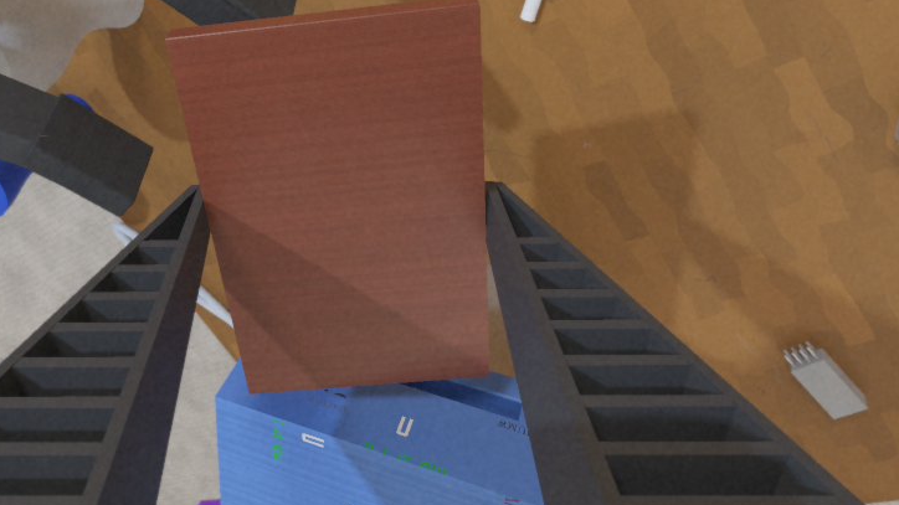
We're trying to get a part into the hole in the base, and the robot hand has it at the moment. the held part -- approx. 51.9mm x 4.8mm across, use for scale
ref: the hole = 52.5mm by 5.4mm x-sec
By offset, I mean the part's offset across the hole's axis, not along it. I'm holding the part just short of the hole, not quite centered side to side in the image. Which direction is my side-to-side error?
Leftward.

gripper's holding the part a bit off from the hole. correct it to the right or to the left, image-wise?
to the right

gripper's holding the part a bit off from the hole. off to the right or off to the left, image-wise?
to the left

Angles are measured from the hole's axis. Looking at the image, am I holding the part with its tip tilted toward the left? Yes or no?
No

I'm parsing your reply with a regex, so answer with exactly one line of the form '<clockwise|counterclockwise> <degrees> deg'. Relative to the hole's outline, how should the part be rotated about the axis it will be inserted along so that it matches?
clockwise 20 deg

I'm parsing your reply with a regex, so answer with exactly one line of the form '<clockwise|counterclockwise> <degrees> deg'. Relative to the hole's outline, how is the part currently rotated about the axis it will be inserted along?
counterclockwise 20 deg

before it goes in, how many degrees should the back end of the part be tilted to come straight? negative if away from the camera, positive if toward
+2°

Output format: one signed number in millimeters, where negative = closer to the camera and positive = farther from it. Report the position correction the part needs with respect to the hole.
10.0
